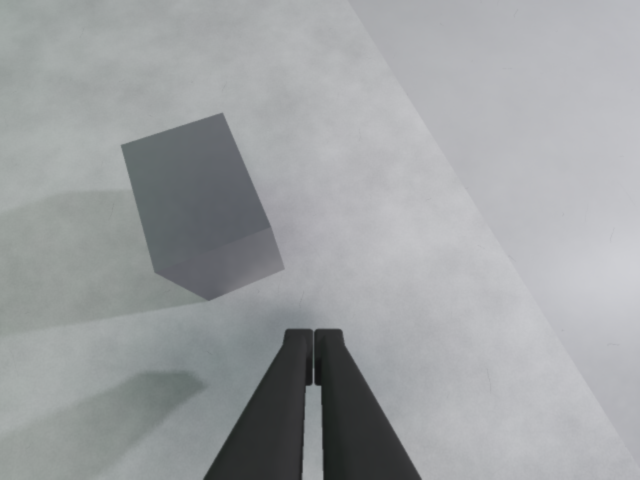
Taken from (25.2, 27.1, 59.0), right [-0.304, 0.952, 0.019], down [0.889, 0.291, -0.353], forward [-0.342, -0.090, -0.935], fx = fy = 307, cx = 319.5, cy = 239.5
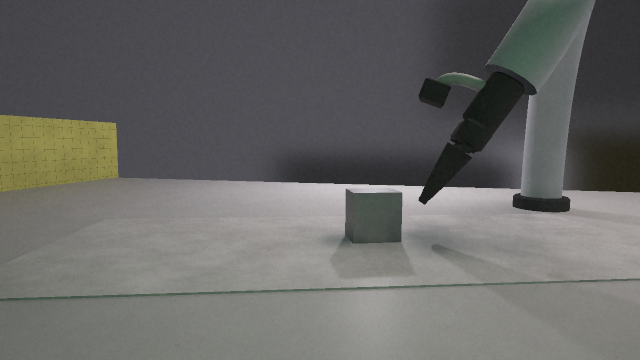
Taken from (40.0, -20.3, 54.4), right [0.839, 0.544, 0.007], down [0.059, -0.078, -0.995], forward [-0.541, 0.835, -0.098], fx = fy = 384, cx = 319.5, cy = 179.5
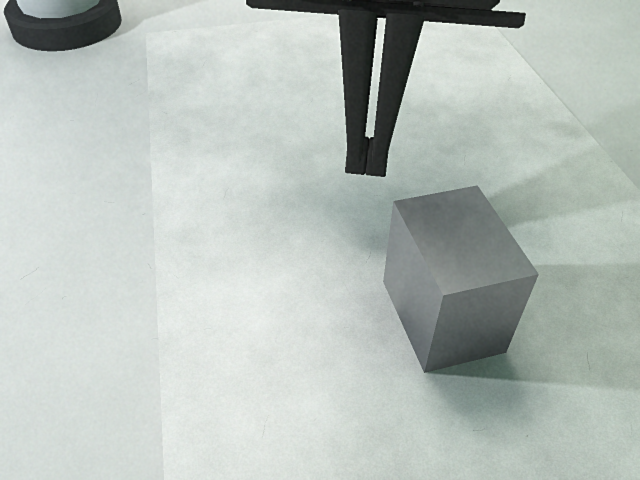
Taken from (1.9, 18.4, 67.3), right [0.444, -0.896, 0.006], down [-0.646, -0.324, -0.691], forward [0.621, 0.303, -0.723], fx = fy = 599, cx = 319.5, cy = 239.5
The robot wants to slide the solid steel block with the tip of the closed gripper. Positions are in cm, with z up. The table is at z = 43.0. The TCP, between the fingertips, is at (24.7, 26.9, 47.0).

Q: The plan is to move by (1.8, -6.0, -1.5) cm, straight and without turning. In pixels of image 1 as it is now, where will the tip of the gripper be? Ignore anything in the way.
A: (161, 338)

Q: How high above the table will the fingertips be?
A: 2.5 cm

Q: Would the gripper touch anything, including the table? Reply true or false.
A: false

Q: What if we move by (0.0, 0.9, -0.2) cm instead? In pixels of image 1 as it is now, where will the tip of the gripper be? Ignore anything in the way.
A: (336, 348)

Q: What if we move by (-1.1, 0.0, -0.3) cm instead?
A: (322, 312)
